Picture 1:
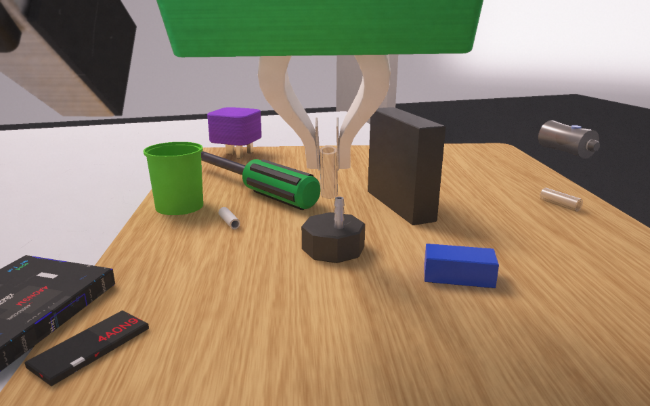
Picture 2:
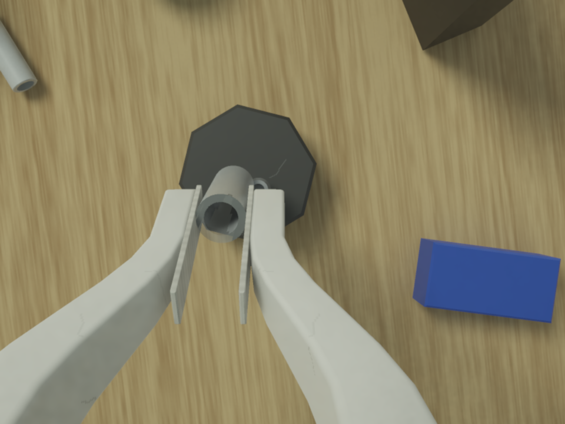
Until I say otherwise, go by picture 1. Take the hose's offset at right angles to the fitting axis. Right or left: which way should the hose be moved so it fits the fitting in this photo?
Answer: right

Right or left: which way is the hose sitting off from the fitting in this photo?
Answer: left

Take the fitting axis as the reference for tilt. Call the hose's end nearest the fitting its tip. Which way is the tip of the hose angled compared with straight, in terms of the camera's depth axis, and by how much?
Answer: Away from the camera, 13°

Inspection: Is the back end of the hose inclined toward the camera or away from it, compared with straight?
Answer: The back end is inclined 13° toward the camera.

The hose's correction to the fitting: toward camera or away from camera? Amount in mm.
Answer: Toward camera, 1.2 mm.

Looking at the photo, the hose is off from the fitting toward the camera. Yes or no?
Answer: No

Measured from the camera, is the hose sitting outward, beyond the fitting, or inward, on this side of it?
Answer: Outward
